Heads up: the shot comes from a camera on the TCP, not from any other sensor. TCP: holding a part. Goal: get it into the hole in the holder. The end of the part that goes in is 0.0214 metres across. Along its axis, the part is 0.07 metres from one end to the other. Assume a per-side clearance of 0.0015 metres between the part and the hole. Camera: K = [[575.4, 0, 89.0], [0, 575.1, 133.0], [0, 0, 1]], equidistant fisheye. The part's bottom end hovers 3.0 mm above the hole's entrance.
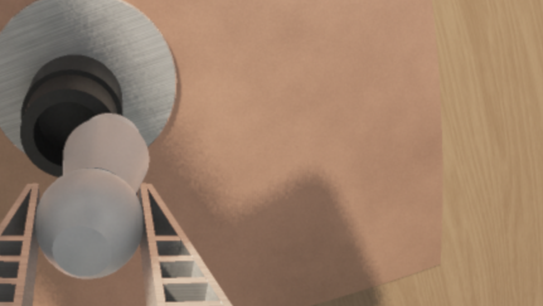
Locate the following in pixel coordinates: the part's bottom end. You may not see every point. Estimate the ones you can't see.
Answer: (110, 142)
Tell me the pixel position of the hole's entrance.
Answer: (68, 135)
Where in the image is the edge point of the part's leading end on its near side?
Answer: (113, 114)
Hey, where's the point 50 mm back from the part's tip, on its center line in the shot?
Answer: (92, 211)
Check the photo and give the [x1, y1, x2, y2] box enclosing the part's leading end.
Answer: [80, 114, 140, 170]
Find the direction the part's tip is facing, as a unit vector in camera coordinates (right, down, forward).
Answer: [0.12, -0.34, 0.93]
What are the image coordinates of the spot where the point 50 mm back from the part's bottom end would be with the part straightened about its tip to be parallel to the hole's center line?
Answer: (108, 222)
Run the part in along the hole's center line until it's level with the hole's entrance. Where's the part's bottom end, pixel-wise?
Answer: (110, 139)
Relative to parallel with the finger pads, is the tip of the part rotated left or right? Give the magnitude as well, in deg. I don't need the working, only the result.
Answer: right, 7°
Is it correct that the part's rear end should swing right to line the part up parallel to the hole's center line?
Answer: yes
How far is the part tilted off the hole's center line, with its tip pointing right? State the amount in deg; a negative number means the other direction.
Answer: 5
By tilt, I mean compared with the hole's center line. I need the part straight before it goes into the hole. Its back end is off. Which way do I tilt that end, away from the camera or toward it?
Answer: Away from the camera.
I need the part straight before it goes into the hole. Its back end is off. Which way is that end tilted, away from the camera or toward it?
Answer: Toward the camera.
